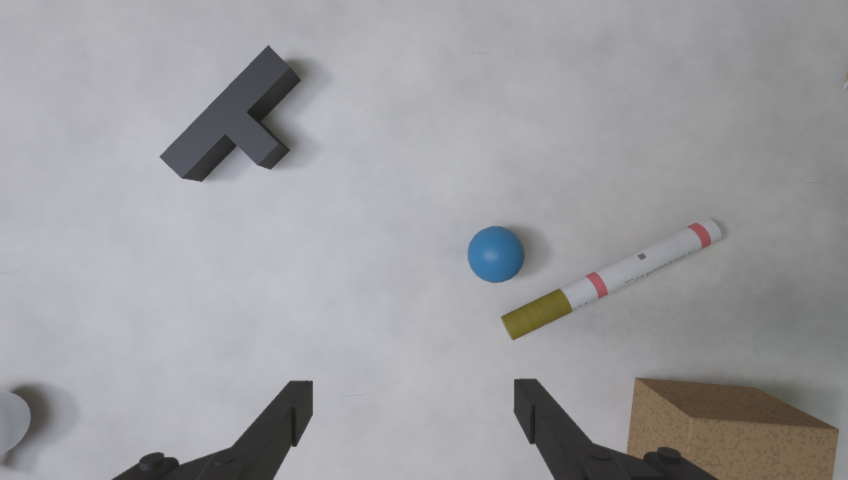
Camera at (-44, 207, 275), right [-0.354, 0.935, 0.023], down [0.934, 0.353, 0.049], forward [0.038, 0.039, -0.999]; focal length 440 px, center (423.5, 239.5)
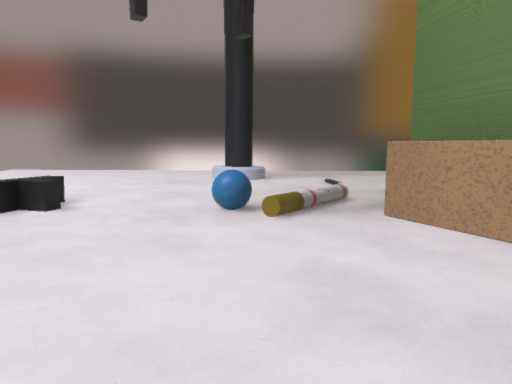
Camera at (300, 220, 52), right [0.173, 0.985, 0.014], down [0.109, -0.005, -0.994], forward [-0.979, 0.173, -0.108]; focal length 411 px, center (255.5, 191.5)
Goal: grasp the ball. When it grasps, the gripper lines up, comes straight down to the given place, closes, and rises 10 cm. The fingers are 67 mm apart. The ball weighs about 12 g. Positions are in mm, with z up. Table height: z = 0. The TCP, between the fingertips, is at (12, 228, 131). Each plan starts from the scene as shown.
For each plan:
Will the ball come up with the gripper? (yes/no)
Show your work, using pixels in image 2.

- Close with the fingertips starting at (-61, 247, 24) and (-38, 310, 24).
Open fingertips: (214, 178) and (291, 180)
Their height above the table: 24 mm
Way in: clear.
The fingers overlap it by 7 mm from their tips.
They only catch its edge, so the first finger pushes it aside.
Answer: no

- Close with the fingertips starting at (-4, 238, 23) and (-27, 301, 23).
Open fingertips: (207, 186) and (283, 183)
Their height above the table: 23 mm
Way in: clear.
Between the pads: nothing. They close 6 mm to the side of it.
Answer: no
